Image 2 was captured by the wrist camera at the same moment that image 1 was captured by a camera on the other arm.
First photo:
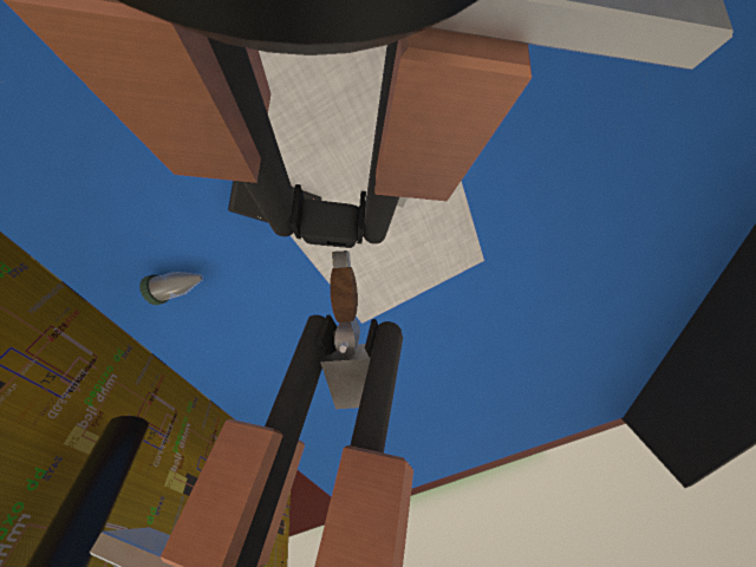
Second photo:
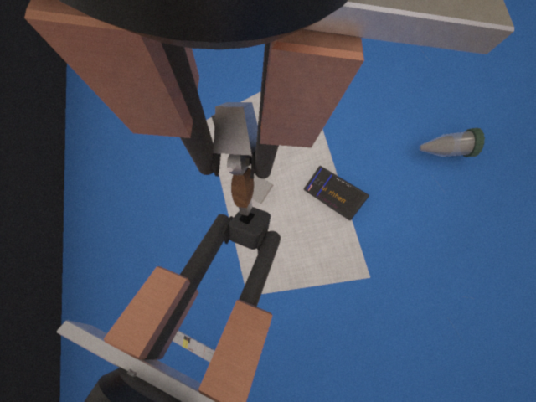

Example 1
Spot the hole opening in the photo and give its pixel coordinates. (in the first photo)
[336, 243]

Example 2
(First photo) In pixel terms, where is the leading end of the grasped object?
[341, 251]

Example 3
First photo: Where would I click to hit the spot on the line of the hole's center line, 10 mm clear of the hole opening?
[334, 264]

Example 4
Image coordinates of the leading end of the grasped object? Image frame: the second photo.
[245, 210]

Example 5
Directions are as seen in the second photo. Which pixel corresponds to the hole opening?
[246, 217]

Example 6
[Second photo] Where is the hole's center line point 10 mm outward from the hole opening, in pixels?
[247, 207]

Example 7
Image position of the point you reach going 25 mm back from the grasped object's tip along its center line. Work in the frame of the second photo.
[242, 181]

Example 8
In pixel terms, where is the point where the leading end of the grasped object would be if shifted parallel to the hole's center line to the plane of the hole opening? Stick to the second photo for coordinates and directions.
[245, 213]

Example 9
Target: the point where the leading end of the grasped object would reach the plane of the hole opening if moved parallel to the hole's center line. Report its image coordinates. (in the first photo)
[341, 244]

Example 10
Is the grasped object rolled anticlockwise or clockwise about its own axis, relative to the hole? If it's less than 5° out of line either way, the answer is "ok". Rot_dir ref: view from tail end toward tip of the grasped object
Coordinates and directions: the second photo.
Anticlockwise

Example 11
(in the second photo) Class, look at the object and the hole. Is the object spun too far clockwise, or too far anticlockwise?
anticlockwise

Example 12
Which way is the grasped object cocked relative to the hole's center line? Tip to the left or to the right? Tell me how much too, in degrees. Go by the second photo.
8° right

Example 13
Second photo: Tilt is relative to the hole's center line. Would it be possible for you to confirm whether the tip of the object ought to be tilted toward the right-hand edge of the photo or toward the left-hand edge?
It ought to be tilted toward the left-hand edge.

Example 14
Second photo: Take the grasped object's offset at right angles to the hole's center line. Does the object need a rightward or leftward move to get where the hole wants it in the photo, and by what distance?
Rightward, 1.1 mm

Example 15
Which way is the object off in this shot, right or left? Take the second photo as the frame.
It's off to the left.

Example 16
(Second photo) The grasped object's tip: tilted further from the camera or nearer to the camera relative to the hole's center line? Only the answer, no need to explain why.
Nearer

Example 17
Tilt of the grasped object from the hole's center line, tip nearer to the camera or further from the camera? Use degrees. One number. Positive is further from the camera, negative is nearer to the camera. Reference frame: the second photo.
-5

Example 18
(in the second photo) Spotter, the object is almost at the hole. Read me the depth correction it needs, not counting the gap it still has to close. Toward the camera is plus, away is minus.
+3.8 mm
